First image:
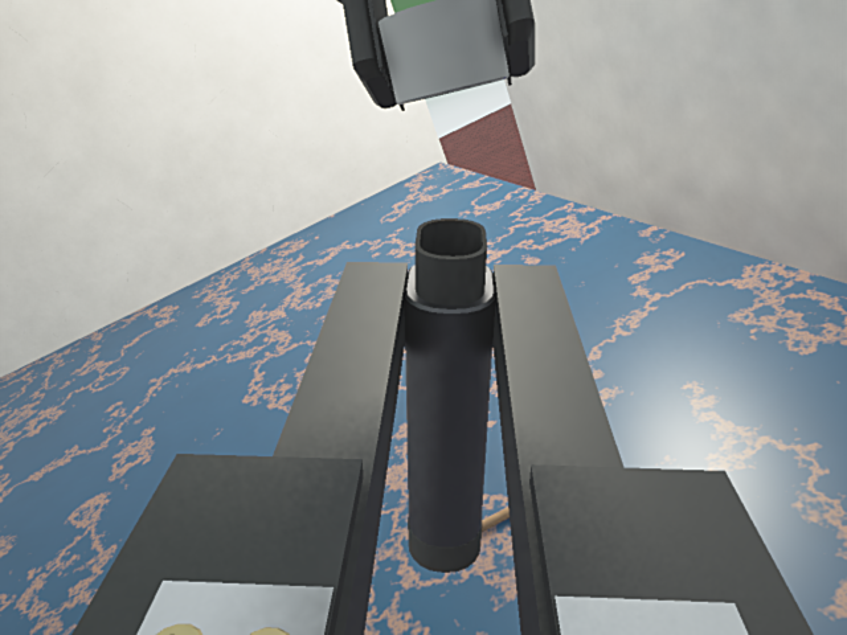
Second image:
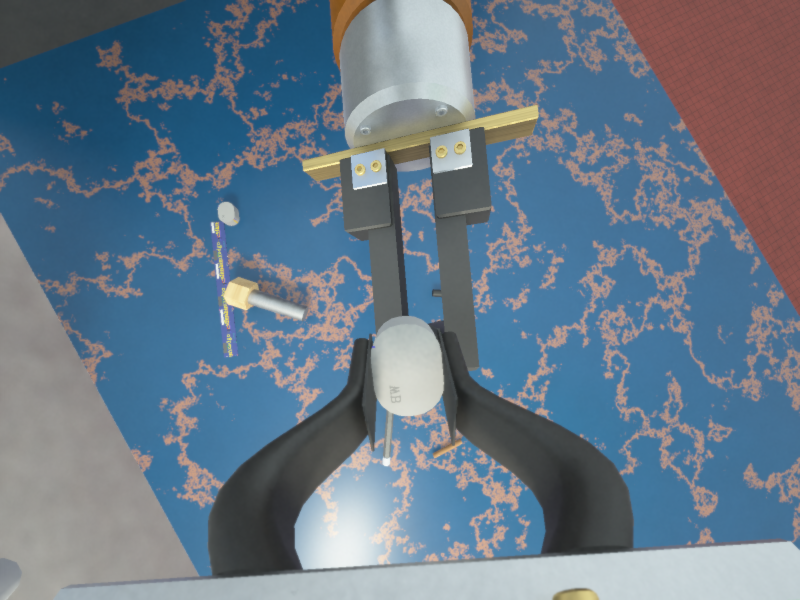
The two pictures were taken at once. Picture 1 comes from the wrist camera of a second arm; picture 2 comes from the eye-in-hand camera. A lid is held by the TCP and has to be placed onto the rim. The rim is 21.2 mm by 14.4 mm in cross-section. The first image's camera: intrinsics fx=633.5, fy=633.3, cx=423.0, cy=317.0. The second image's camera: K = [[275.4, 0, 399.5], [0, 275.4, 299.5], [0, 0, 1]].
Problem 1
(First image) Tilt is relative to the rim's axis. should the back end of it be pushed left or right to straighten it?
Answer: right

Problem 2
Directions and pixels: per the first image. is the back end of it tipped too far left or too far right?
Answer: left

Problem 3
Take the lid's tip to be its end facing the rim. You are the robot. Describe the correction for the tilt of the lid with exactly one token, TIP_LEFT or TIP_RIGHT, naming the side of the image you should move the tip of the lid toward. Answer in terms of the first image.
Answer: TIP_LEFT

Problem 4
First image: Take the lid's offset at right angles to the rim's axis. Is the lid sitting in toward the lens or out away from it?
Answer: in

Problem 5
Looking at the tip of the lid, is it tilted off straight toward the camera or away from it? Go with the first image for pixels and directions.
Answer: Toward
